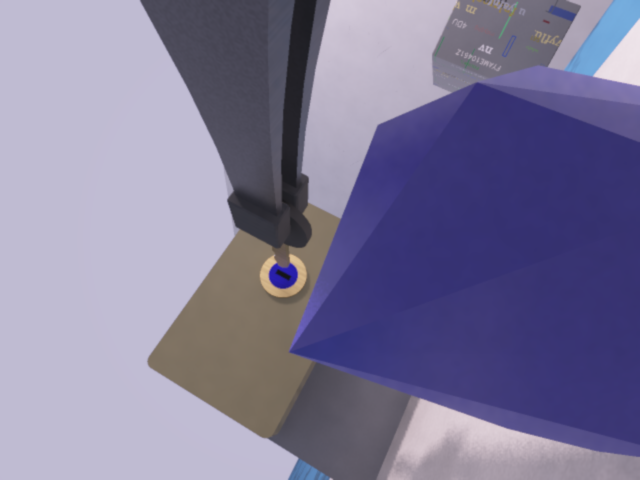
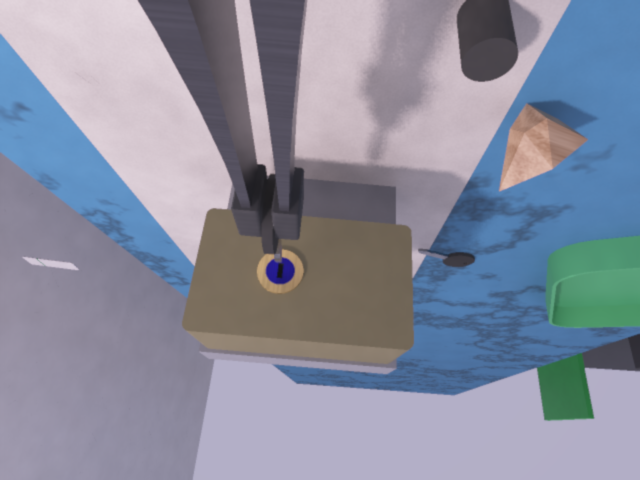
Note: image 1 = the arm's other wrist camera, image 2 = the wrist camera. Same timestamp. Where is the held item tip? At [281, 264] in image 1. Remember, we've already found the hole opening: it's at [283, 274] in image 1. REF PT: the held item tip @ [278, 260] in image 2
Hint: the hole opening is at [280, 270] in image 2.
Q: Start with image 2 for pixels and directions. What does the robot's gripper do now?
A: It's lined up and straight, so slide it straight in.
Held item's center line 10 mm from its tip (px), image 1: [280, 254]
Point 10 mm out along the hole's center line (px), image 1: [282, 266]
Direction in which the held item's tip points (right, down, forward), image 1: [-0.04, 0.42, 0.91]
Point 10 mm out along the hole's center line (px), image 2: [279, 261]
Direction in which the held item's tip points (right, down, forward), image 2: [-0.05, 0.42, 0.91]
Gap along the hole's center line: 12.2 mm
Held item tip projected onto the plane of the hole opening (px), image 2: [280, 270]
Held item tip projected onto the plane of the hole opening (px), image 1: [283, 274]
